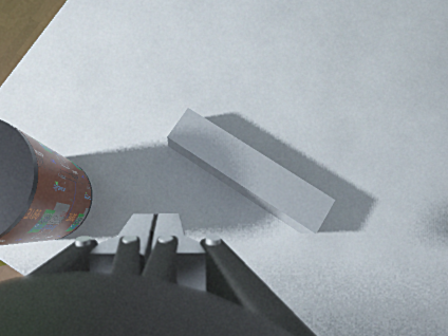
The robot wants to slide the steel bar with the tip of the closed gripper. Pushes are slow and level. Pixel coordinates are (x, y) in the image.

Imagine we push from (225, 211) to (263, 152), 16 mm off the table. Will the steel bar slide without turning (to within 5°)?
No.
